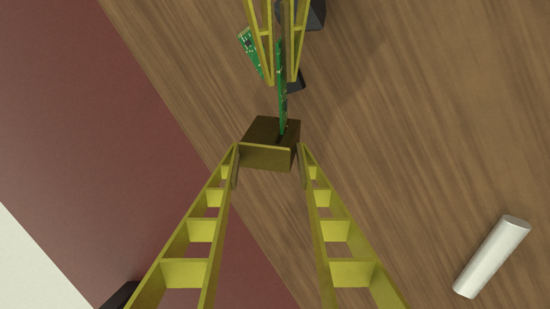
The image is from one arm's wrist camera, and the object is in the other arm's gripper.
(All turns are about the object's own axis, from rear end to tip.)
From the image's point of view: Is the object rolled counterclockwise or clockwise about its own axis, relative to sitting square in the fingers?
clockwise

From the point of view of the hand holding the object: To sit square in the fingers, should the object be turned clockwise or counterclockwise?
counterclockwise

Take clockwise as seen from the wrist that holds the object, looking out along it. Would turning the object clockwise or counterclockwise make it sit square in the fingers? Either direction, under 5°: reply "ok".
counterclockwise
